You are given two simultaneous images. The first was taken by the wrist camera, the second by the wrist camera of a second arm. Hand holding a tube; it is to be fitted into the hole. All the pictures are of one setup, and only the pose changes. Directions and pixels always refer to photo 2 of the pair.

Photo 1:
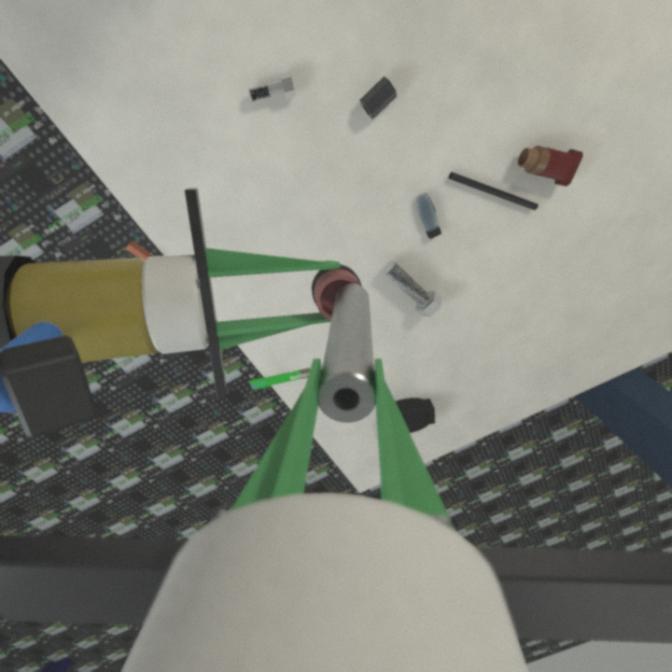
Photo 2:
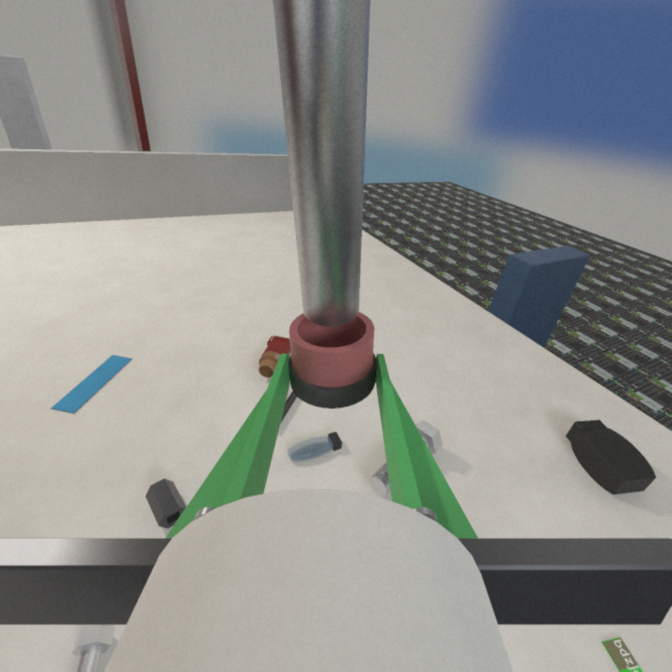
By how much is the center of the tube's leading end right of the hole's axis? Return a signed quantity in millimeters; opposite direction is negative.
0
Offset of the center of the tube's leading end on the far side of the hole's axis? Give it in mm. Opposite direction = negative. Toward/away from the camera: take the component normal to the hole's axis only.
7
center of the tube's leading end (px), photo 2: (331, 307)
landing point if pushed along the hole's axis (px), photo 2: (331, 317)
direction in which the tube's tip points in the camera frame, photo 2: [0.00, 0.73, 0.68]
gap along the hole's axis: 4 mm

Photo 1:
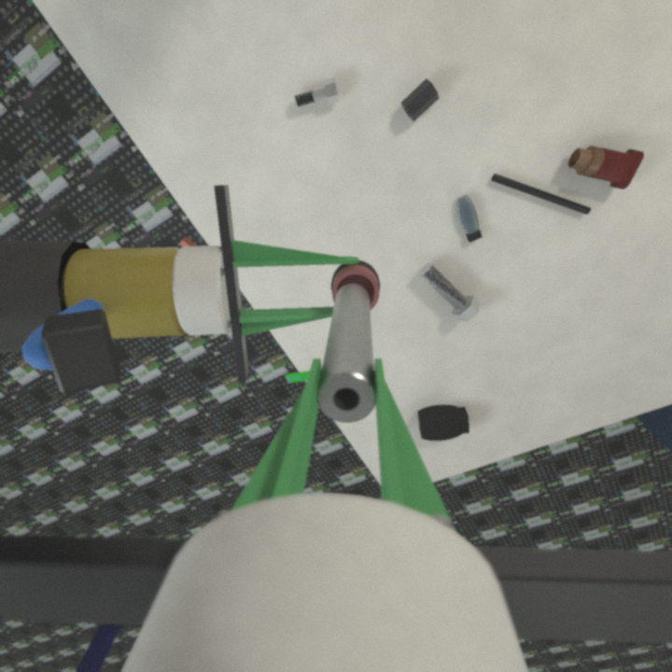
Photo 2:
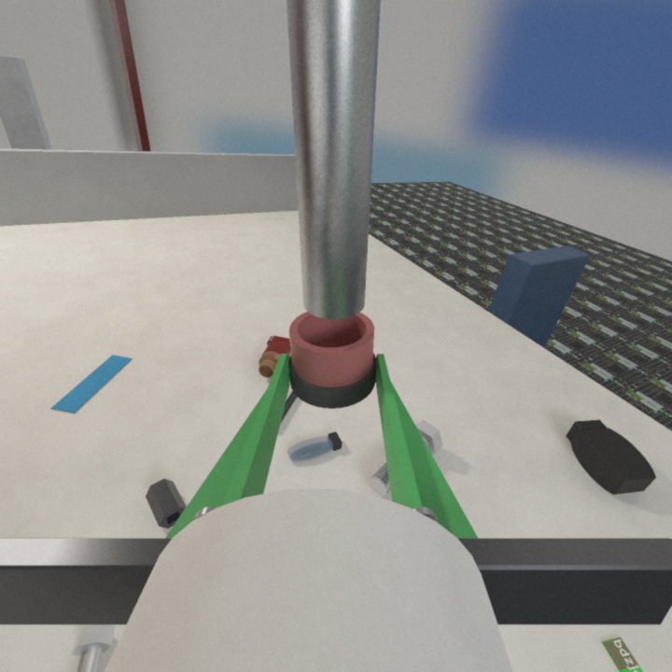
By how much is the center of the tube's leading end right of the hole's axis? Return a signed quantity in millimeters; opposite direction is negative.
1
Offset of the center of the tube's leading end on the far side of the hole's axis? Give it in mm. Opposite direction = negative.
-2
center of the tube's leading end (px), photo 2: (334, 302)
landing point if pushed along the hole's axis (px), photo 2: (334, 330)
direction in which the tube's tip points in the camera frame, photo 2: [-0.01, 0.83, 0.56]
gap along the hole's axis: 11 mm
